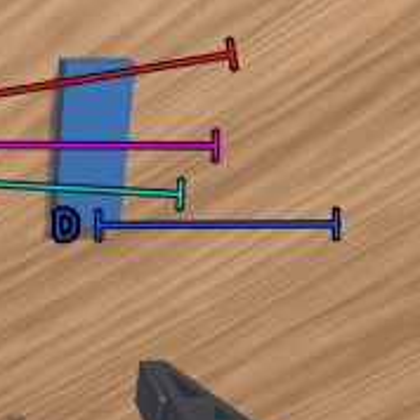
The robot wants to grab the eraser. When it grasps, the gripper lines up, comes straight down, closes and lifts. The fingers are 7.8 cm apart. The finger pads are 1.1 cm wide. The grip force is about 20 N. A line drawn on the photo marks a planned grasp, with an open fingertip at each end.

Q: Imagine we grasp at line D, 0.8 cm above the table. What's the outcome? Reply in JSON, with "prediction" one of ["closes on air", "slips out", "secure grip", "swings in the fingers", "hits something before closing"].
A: {"prediction": "hits something before closing"}
